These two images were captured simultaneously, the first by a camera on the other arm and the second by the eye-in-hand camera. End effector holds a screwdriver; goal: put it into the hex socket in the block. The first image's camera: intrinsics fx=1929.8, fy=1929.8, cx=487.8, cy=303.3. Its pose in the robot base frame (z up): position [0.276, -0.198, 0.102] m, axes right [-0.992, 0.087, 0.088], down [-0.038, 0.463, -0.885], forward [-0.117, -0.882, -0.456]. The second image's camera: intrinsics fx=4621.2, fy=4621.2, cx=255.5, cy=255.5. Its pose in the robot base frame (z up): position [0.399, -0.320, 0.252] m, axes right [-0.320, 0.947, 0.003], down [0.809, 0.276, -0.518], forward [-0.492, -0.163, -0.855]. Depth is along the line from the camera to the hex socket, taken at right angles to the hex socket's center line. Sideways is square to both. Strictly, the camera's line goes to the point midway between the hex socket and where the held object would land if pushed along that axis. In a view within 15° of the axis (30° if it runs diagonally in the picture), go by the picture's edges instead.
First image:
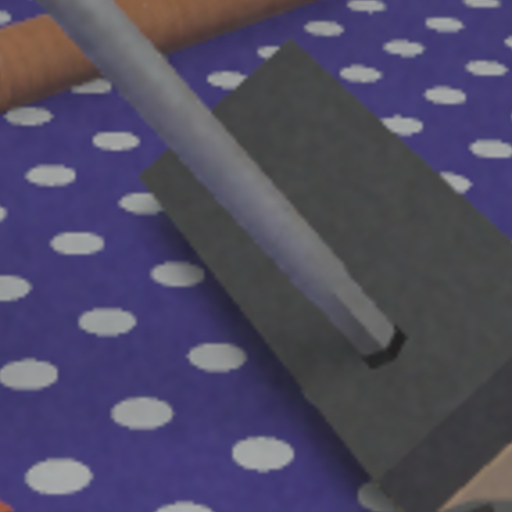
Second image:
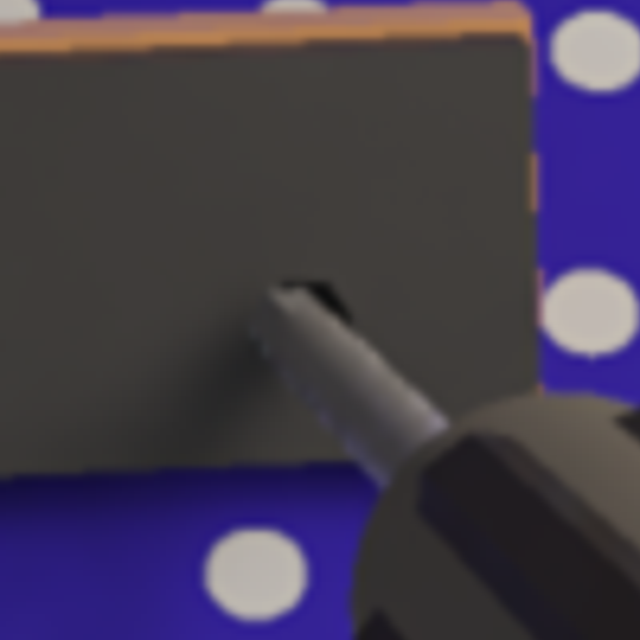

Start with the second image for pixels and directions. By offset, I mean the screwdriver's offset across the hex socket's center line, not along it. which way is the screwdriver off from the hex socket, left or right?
left
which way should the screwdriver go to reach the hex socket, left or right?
right
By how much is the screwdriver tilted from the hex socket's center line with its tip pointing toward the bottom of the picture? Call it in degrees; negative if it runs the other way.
2
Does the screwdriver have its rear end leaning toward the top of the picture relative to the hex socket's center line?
yes
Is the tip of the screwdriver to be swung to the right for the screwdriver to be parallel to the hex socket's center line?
yes
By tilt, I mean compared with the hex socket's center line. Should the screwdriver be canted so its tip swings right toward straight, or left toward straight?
Right
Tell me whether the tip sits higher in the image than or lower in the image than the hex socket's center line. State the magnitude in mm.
0.0 mm
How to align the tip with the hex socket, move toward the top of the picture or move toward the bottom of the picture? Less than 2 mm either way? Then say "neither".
neither
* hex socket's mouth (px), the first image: (383, 347)
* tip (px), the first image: (376, 338)
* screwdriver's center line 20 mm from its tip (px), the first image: (268, 217)
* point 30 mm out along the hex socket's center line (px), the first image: (196, 150)
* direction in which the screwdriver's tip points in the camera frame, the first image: [0.44, 0.56, 0.70]
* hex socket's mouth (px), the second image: (307, 320)
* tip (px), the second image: (284, 322)
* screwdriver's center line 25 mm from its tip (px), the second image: (348, 387)
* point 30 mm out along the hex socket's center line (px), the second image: (333, 417)
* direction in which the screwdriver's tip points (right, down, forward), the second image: [-0.13, -0.13, 0.98]
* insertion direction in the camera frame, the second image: [-0.04, -0.16, 0.99]
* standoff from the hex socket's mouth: 0.3 mm
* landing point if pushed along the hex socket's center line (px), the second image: (283, 321)
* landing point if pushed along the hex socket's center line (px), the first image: (378, 340)
